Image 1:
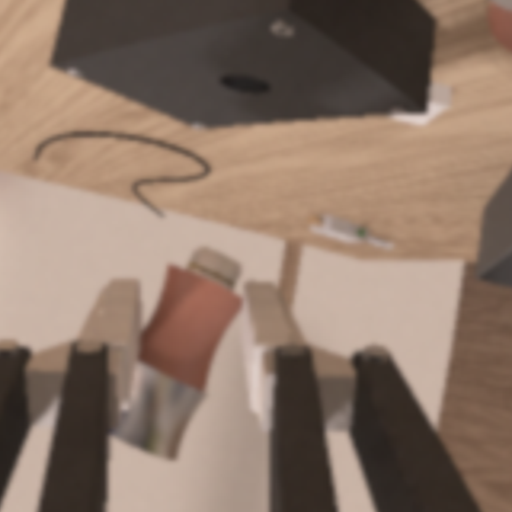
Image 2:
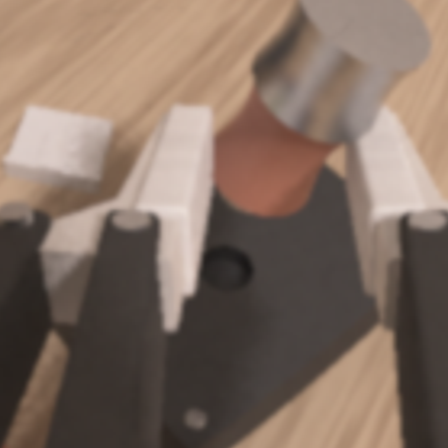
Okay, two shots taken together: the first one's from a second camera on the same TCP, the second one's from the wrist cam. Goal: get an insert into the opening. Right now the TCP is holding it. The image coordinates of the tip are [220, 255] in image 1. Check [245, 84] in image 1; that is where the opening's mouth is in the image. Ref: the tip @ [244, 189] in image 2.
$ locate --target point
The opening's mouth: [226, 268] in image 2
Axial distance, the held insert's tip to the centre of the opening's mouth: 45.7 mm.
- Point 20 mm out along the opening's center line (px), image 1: [232, 158]
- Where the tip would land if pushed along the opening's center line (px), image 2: [220, 305]
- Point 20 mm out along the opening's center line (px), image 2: [235, 221]
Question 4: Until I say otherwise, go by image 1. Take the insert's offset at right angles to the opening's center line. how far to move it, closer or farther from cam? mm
farther, 10.7 mm
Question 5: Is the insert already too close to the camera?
Yes
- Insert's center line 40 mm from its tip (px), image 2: [346, 44]
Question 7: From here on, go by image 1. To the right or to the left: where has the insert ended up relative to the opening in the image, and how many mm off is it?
To the right, 1.2 mm
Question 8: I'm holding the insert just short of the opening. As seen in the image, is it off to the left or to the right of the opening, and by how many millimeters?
To the right, 1.2 mm
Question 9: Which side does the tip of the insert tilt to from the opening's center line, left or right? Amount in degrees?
Right, 15 degrees
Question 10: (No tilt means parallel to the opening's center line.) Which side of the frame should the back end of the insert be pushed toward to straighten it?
Right
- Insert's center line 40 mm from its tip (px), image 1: [145, 412]
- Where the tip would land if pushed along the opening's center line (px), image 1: [252, 70]
